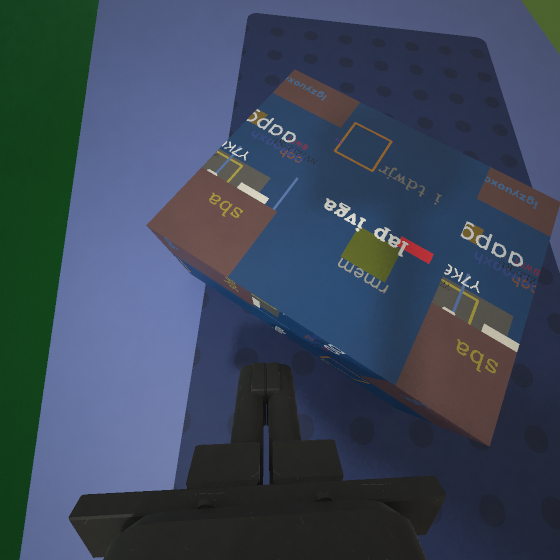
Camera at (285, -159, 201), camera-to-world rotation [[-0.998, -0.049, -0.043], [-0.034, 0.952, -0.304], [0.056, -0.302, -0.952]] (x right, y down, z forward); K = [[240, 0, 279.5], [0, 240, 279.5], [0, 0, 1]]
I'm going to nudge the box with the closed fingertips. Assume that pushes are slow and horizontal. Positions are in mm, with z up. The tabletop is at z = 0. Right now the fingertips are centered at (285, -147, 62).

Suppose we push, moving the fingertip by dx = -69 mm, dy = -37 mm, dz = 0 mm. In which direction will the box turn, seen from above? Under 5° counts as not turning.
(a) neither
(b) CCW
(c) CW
b

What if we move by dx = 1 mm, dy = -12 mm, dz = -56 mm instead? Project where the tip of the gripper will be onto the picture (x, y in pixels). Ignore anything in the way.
(265, 356)

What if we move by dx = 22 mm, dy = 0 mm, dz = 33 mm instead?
(212, 385)

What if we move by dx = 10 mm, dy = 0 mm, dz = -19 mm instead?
(250, 376)

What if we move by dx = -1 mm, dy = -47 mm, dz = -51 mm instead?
(270, 310)
